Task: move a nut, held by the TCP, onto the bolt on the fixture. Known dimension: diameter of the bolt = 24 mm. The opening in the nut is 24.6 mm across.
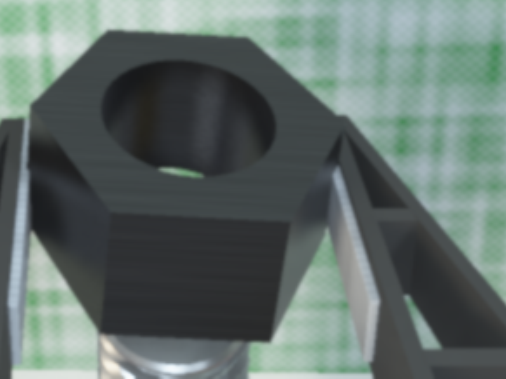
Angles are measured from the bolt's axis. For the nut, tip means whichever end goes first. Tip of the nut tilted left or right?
Left
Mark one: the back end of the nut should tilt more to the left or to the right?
left
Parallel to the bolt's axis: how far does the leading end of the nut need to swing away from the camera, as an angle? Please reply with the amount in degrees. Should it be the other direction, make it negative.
0.6
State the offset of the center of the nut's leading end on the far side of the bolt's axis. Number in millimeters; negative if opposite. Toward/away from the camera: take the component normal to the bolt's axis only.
-0.2
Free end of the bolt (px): (173, 302)
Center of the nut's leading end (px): (174, 227)
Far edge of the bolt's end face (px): (174, 246)
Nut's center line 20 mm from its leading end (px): (187, 116)
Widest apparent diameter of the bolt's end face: 144 px
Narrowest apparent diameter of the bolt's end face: 118 px
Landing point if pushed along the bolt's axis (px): (173, 303)
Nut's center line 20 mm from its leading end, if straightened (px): (176, 116)
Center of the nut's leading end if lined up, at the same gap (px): (174, 226)
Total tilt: 4.5°
